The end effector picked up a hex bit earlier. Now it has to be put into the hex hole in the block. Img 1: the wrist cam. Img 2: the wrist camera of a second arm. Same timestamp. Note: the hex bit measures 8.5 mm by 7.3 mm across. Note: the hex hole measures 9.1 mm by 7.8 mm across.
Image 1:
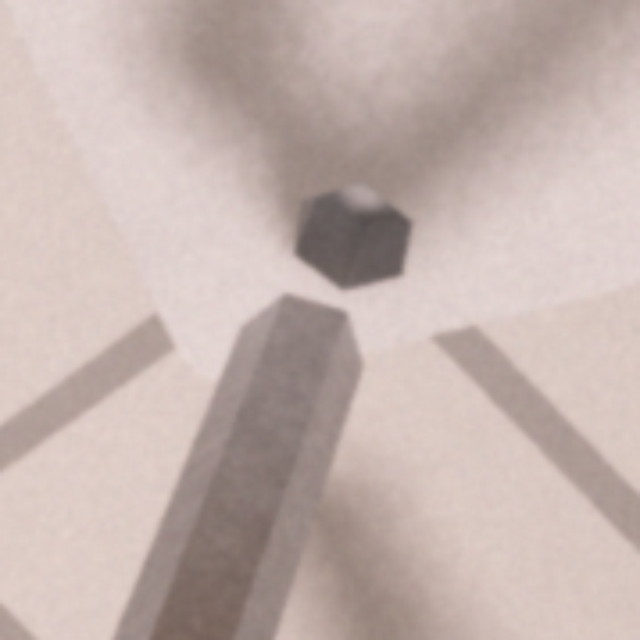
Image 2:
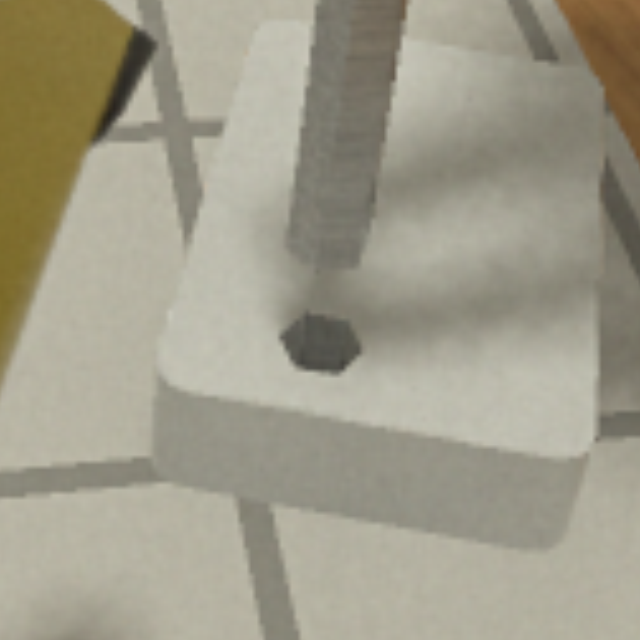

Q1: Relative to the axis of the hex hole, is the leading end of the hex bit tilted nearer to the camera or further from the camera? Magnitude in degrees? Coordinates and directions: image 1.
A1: 0°
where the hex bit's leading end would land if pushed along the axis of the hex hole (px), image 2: [313, 342]
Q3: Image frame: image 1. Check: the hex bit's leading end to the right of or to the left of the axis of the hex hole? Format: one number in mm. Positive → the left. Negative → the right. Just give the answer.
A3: 1
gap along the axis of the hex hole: 14 mm
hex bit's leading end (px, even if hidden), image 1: [303, 342]
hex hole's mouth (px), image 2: [321, 343]
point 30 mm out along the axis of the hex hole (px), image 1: [261, 479]
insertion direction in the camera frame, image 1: [0.36, -0.56, 0.74]
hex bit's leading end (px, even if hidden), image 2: [326, 248]
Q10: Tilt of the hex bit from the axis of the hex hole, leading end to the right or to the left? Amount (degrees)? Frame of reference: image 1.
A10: 0°
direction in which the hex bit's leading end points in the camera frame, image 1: [0.36, -0.56, 0.75]
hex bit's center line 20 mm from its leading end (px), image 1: [239, 515]
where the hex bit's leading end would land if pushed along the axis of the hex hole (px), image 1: [341, 241]
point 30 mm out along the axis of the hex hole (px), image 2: [352, 122]
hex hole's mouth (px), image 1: [352, 238]
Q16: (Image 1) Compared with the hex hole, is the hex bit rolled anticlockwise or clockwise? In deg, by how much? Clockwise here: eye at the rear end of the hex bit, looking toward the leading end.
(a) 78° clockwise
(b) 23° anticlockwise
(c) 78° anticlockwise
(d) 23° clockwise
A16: b
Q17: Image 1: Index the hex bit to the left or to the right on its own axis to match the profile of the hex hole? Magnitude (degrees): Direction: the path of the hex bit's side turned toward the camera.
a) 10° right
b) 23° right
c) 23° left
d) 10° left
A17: b
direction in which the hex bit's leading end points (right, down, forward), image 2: [-0.09, 0.78, 0.62]
